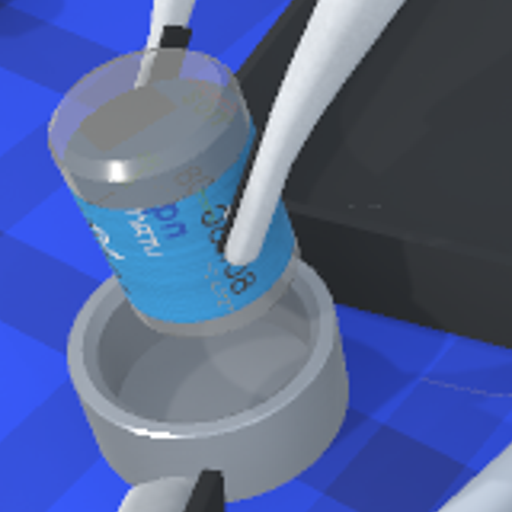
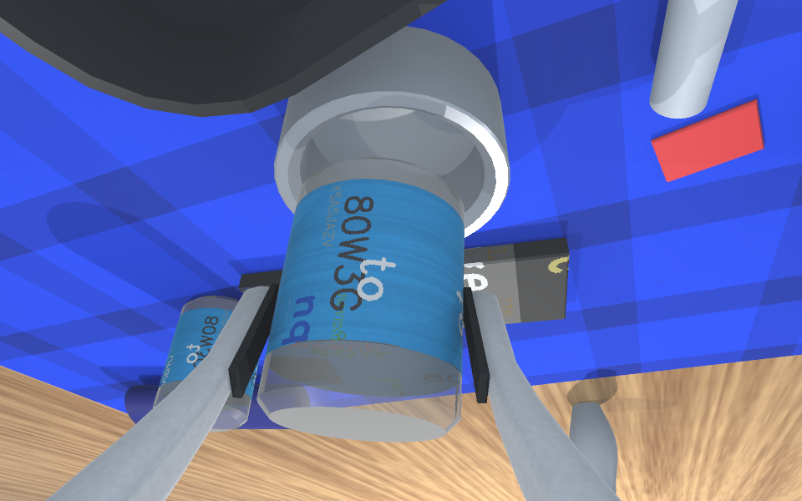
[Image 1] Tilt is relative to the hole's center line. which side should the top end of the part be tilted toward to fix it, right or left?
right
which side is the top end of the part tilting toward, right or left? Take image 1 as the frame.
left
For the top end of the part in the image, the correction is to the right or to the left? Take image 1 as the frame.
right
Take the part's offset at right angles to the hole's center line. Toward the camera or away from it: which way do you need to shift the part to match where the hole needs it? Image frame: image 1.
Toward
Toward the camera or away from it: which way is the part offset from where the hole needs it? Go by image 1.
Away
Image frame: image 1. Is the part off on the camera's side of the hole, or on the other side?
the other side
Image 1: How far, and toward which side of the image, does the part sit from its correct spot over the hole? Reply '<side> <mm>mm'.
right 5mm
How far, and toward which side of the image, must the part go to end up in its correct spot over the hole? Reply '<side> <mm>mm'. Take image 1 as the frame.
left 5mm
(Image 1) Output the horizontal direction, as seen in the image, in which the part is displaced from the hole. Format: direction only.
right
